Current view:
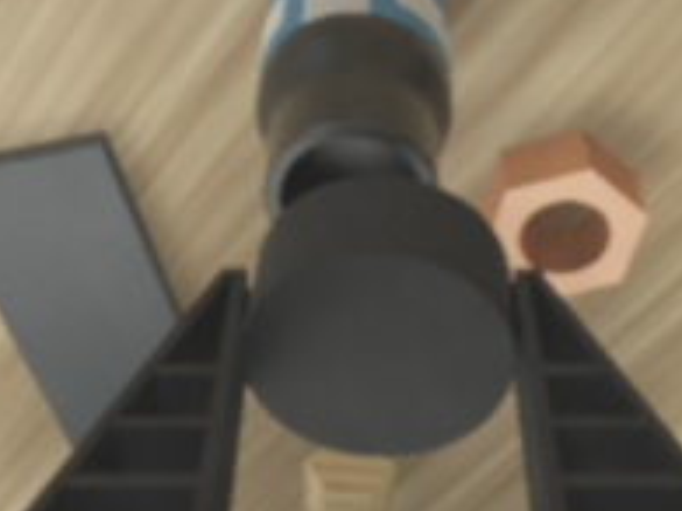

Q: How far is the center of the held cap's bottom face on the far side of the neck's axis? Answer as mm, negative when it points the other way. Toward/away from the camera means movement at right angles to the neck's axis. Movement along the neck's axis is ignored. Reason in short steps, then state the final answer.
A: Leading end at (383, 279), neck at (351, 199)
Gap along the axis ≈ 22.5 mm
Pushed straight on, it lands at (383, 171)
Its miss has a component of 29.1 px toward the camera
Scale that way ≈ 6.26 px/mm
Offset = 29.1 / 6.26 = 4.6 mm
Answer: -4.6
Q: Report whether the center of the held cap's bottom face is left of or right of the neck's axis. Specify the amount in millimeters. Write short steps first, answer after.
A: Leading end at (383, 279), neck at (351, 199)
Gap along the axis ≈ 22.5 mm
Pushed straight on, it lands at (383, 171)
Its miss has a component of 31.2 px right
Scale that way ≈ 7.57 px/mm
Offset = 31.2 / 7.57 = 4.1 mm
Answer: right, 4.1 mm
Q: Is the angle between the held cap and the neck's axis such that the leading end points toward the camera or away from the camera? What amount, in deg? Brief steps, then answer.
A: If it were straight, the held cap would be seen about 39° from end-on
It's seen about 39° from end-on
Its tail end leans 39 - 39 = 0°
Answer: 0 deg
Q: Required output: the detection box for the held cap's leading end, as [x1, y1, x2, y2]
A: [257, 173, 510, 372]
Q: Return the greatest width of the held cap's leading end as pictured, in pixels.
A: 254 px
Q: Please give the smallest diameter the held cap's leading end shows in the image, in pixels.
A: 196 px
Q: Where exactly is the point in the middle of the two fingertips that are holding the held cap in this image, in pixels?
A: (380, 300)
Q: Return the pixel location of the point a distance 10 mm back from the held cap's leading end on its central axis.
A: (379, 335)
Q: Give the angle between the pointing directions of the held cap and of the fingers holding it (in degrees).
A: 3 deg
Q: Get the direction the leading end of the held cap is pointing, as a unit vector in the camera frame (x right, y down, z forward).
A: [0.05, -0.64, 0.77]
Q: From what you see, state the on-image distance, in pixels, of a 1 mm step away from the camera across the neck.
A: 6.2
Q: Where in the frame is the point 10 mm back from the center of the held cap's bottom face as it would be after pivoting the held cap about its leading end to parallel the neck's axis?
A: (383, 335)
